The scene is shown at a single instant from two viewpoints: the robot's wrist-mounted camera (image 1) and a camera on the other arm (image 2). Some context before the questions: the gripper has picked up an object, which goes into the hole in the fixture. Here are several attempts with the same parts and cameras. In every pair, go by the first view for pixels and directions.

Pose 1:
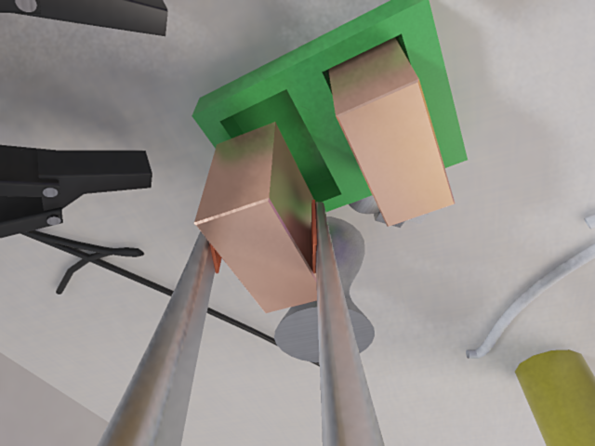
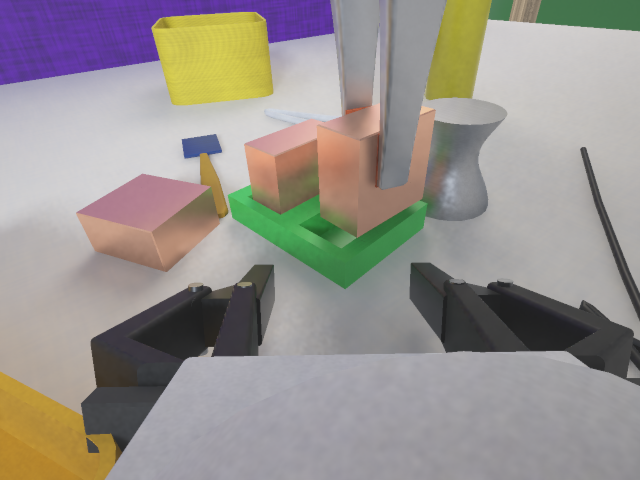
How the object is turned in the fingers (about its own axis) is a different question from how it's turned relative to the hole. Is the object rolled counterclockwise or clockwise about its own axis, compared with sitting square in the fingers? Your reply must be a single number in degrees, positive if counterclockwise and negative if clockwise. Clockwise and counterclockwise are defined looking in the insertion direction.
22.4
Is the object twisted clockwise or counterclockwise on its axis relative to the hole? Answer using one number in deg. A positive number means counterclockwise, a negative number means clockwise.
-3.7
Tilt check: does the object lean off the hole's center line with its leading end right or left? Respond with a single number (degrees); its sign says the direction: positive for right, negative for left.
0.0
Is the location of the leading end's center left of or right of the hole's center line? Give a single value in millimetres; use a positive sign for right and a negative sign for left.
-4.5
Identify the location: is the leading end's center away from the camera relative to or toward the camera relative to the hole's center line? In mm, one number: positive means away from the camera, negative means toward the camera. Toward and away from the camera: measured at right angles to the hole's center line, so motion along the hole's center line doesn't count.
8.1
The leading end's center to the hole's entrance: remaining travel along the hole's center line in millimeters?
4.4 mm

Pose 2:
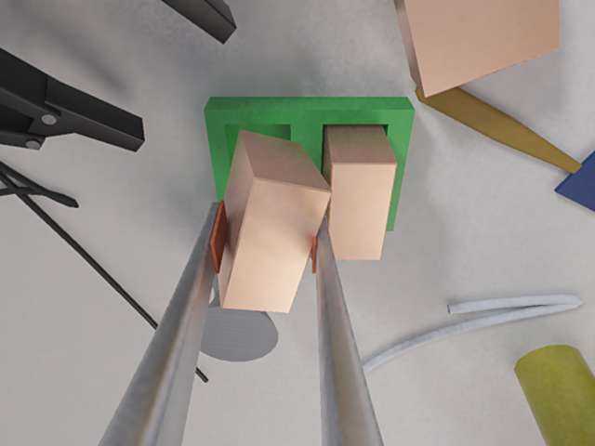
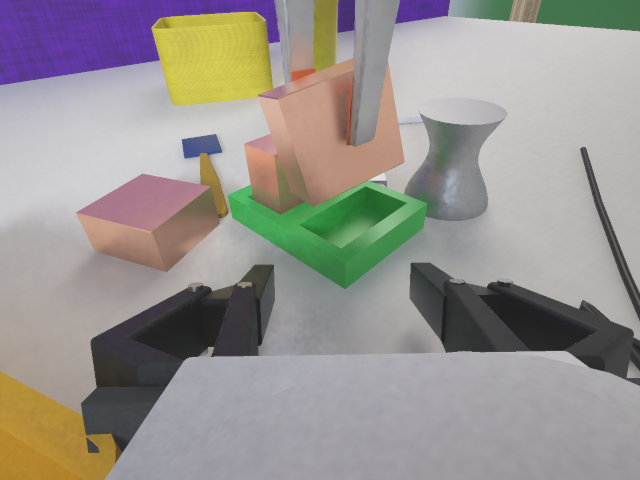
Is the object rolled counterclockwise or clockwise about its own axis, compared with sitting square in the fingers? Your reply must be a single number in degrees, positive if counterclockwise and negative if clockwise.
-16.8
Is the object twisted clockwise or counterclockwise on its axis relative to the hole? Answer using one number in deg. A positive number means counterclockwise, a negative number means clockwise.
-17.6
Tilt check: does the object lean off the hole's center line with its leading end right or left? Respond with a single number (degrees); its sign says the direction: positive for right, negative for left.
-11.2
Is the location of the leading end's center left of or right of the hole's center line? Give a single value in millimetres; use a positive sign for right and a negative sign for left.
-1.5
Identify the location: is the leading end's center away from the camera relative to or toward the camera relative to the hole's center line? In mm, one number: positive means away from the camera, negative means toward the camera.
-6.6
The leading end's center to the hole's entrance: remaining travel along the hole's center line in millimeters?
23.5 mm

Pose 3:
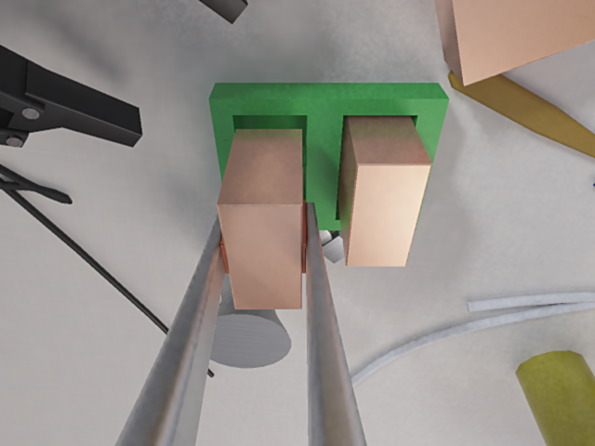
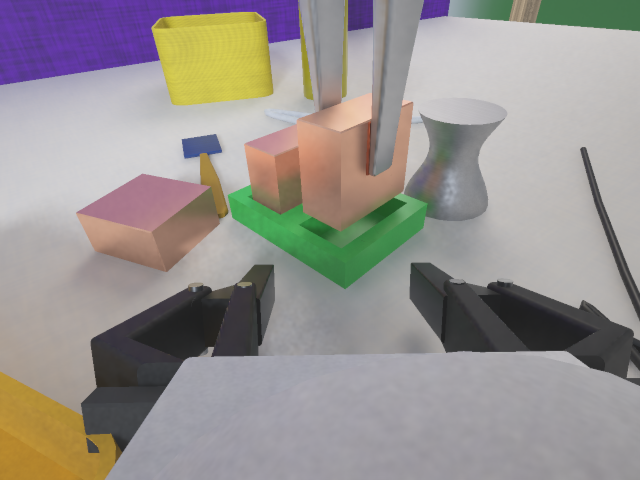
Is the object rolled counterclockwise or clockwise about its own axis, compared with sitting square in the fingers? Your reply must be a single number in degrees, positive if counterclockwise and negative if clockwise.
0.0
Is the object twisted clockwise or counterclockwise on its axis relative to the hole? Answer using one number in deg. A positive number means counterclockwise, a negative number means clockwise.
0.0
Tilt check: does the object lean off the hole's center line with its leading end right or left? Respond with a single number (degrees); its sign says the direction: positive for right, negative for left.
0.0
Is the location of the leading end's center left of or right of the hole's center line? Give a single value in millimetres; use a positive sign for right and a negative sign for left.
0.0
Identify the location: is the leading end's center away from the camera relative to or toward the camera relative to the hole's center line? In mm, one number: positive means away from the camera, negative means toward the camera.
0.0
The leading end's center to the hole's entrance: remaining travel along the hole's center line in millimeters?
6.9 mm
